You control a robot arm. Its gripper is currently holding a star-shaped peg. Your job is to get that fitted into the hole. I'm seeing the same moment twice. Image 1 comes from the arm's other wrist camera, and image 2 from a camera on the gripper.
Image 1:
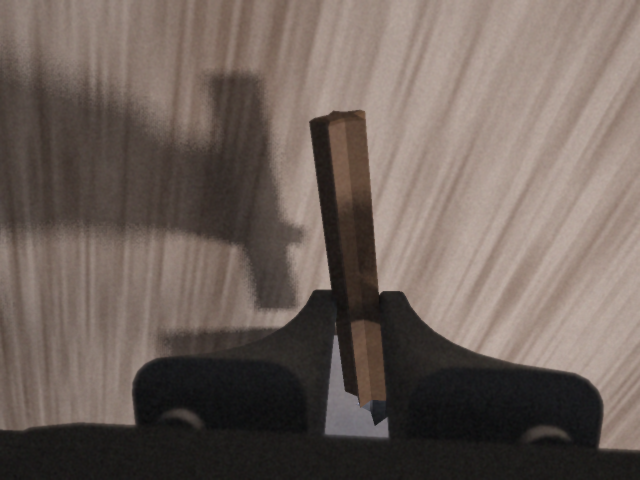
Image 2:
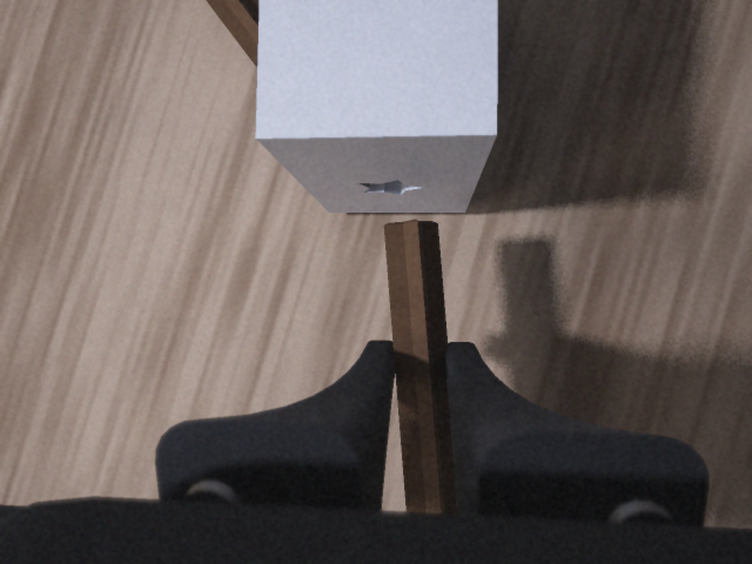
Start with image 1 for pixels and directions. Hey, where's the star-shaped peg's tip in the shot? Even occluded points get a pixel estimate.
(367, 392)
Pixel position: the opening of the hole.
(382, 405)
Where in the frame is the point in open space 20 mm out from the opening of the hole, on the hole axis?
(384, 353)
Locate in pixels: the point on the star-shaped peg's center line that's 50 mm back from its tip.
(351, 231)
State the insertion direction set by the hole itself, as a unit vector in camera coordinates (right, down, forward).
[0.03, 0.88, 0.48]
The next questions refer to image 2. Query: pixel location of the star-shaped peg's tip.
(408, 223)
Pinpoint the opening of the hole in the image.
(389, 188)
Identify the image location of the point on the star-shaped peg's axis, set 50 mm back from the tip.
(427, 461)
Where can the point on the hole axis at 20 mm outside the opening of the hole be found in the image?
(387, 279)
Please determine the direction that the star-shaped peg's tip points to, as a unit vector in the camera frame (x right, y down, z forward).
[-0.08, -1.00, 0.05]
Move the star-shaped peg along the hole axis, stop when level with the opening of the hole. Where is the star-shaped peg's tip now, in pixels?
(408, 184)
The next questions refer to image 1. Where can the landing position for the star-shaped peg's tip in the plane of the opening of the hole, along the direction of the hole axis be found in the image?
(367, 412)
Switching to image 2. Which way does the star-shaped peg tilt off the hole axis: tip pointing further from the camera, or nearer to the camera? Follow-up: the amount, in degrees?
0°
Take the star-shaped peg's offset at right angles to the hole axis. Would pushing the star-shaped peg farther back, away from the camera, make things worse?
No
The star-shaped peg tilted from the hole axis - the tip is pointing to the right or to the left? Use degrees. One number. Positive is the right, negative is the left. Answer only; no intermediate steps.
-5
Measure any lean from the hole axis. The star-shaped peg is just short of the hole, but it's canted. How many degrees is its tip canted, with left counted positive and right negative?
+5°
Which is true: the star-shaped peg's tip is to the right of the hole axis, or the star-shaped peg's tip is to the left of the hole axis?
right
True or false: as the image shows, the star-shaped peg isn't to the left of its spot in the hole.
True
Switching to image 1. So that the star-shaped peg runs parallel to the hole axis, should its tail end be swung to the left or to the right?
right
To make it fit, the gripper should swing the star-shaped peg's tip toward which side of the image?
Left
